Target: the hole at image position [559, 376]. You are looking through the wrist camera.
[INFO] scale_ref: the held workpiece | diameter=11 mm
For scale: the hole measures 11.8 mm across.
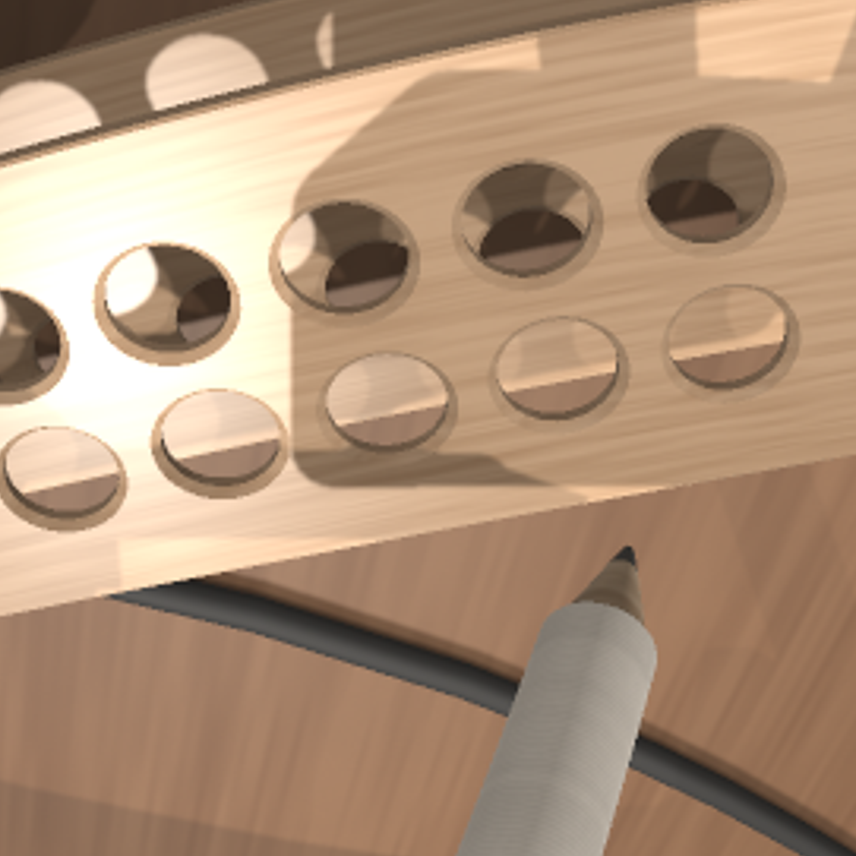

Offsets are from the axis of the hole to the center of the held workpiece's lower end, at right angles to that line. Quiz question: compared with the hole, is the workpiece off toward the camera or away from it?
Away from it
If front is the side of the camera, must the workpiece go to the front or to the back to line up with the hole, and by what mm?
To the front, 16.3 mm.
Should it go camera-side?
Yes.
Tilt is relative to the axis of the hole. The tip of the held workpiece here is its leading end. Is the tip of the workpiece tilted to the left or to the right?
The tip is tilted to the right.
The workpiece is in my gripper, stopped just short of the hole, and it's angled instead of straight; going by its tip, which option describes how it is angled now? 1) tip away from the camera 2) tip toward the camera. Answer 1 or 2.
1
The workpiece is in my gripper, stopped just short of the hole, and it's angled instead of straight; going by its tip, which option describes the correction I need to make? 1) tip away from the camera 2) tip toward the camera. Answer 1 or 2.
2
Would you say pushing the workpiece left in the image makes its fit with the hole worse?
No
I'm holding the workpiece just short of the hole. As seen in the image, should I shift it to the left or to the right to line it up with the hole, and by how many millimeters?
To the left, 3.0 mm
